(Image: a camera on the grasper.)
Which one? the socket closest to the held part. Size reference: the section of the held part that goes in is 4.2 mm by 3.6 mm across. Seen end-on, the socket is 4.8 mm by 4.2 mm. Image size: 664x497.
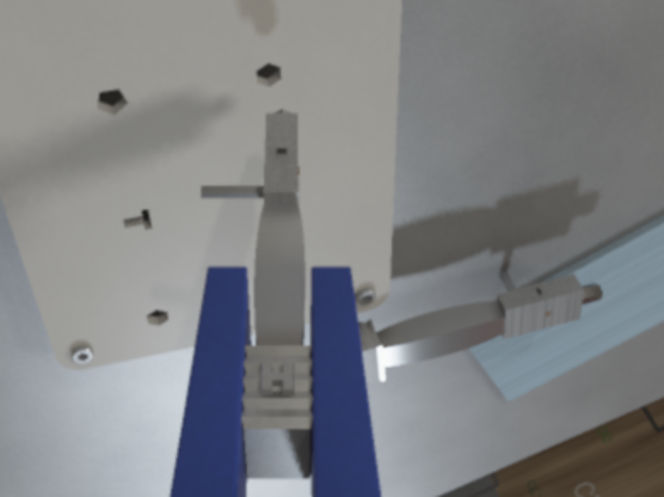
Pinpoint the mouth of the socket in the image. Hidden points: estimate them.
(268, 75)
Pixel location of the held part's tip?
(282, 117)
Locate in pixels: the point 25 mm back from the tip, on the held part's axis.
(281, 224)
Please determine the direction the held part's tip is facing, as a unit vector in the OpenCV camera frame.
[0.00, -0.73, 0.68]
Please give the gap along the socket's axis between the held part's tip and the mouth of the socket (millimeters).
8.3
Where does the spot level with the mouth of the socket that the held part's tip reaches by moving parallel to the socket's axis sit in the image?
(271, 89)
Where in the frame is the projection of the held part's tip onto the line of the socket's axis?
(279, 103)
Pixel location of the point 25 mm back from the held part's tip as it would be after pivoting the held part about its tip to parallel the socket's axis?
(320, 215)
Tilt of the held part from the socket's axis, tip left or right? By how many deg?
14 degrees right
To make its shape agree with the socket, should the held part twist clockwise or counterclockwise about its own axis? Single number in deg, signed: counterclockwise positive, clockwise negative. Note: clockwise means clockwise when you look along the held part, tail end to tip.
2
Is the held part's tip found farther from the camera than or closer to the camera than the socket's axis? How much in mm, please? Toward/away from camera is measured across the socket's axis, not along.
2.9 mm farther
